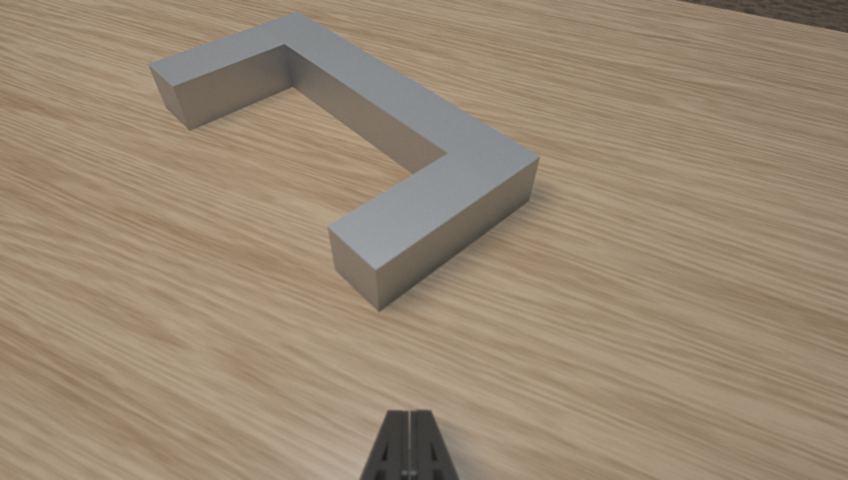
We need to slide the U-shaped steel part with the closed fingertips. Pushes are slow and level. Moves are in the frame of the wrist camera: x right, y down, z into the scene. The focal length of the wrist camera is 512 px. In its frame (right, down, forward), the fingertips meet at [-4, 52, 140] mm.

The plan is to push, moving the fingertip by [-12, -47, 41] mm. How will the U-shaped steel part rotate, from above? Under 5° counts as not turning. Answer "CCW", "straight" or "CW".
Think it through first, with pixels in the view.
The push goes from [409, 429] to [377, 254].
In the view, it goes mostly up.
The center of mass is at [350, 118]. Projected to the push's height, it's at [351, 128].
The push's line passes through the center of mass.
Pushing up, through the center of mass, slides it with almost no turn.
Answer: straight
